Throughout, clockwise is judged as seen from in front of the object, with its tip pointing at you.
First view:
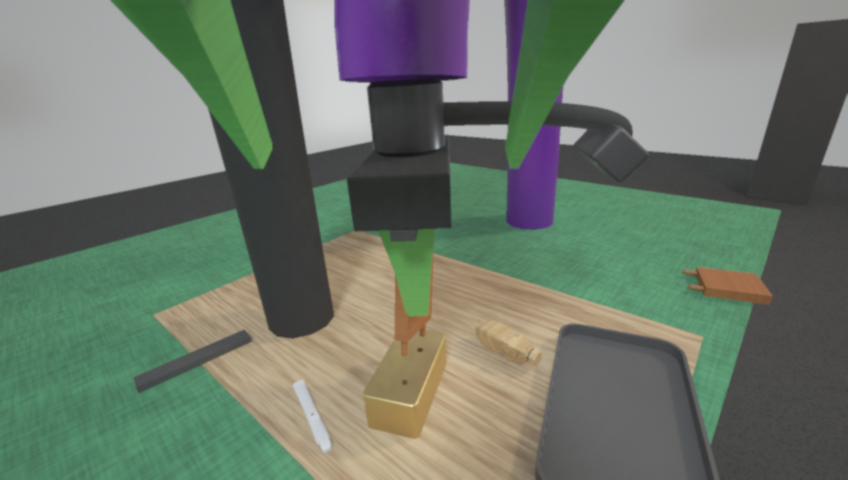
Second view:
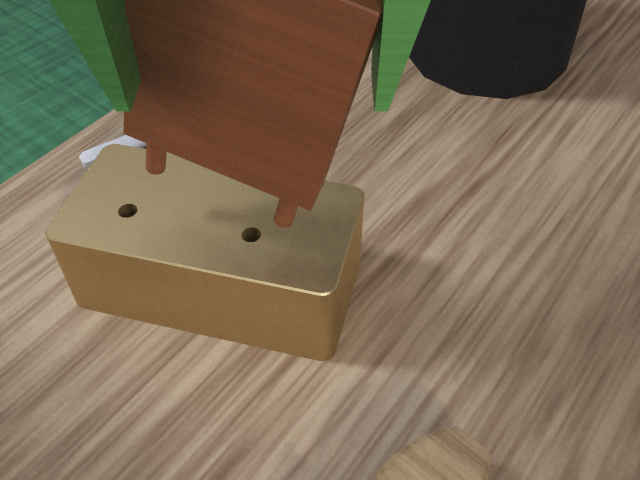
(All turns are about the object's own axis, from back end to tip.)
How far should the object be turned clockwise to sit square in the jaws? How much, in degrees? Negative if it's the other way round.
18
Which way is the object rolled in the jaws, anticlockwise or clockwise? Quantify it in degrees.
18° anticlockwise
